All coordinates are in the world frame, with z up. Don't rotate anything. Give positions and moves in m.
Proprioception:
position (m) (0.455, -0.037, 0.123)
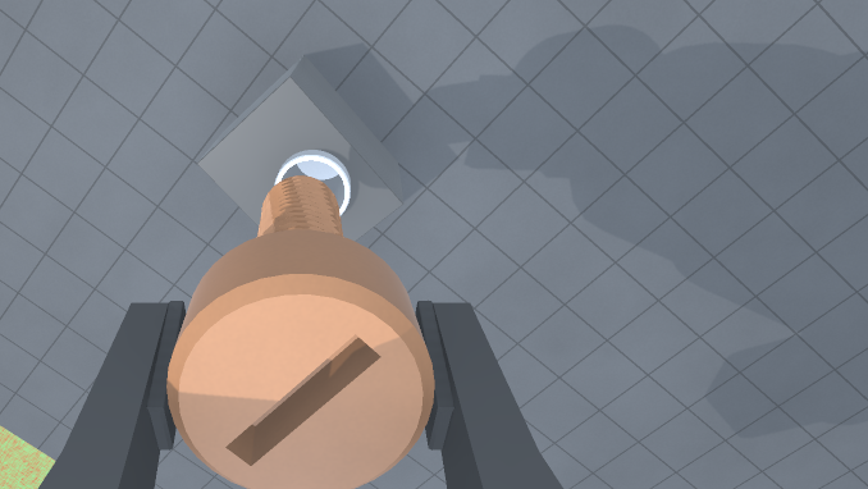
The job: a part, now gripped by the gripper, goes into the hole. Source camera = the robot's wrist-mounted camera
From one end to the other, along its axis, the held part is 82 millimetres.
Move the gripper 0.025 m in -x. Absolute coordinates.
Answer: (0.430, -0.037, 0.123)
